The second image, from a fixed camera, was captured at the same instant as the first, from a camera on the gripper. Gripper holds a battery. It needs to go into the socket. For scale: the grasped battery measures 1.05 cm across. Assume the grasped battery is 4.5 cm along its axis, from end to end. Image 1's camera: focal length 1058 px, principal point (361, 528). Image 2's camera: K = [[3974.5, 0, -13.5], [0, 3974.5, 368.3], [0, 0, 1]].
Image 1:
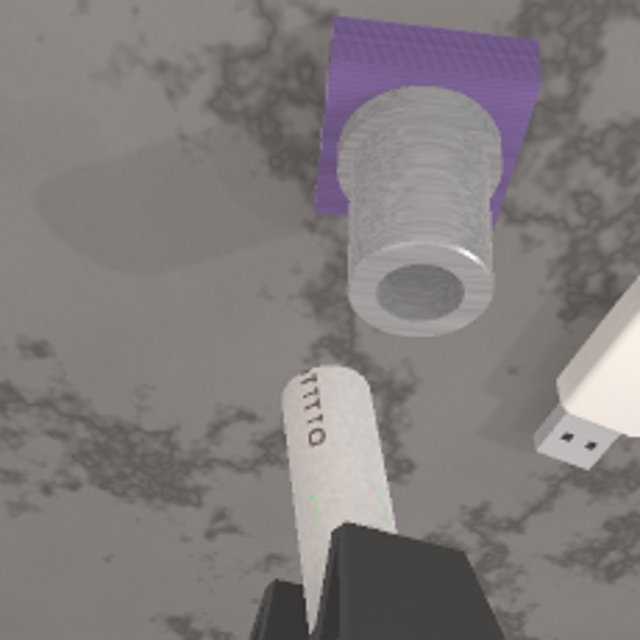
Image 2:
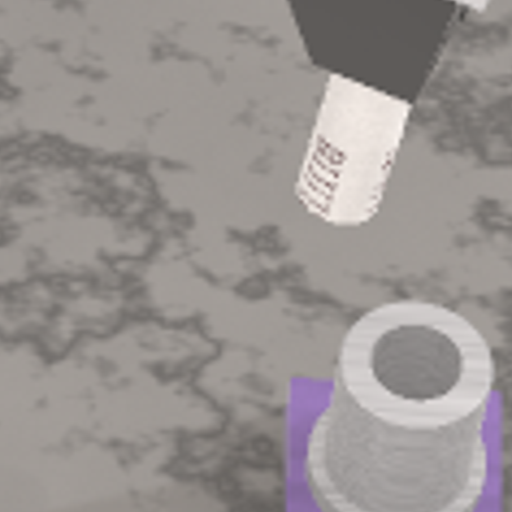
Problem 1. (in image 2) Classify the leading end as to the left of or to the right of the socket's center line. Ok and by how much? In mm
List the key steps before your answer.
Leading end at (337, 197), socket at (416, 362)
Gap along the axis ≈ 23.3 mm
Pushed straight in, it lands at (319, 304)
Its miss has a component of 105.6 px left
Scale that way ≈ 7.68 px/mm
Offset = 105.6 / 7.68 = 13.8 mm
=> left, 13.8 mm

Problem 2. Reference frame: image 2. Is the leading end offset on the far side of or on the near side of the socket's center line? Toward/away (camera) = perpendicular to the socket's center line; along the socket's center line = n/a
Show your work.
Image 2: leading end at (337, 197), socket at (416, 362)
Image 1: leading end at (325, 395), socket at (420, 293)
Let g be the gap along the axis, d the offset away from image 2's camera, and s the offset to the right in image 2
s ≈ -13.8 mm
In image 2 it looks 18.5 mm out along the axis: 0.58 g + 0.81 d + 0.02 s = 18.5
In image 1 it looks 11.5 mm out along the axis: 0.77 g - 0.6 d + 0.19 s = 11.5
Solving: g = 23.4 mm, d = 6.4 mm
=> far side

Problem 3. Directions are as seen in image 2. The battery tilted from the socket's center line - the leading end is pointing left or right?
left

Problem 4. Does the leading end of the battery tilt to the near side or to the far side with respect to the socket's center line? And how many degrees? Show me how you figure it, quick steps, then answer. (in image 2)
If it were straight, the battery would be seen about 38° from end-on
It's seen about 49° from end-on
Its back end leans 49 - 38 = 11° to the far side, so its leading end points to the near side
=> near side, 11°
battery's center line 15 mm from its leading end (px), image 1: (341, 494)
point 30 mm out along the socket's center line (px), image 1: (421, 486)
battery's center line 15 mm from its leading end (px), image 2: (364, 110)
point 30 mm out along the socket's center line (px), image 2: (444, 224)
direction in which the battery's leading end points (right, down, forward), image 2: [-0.17, 0.69, 0.70]
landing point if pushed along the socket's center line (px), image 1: (332, 243)

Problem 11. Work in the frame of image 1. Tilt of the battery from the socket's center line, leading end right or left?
left

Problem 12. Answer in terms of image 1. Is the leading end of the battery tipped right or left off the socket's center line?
left

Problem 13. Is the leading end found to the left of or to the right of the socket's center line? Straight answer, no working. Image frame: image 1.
left
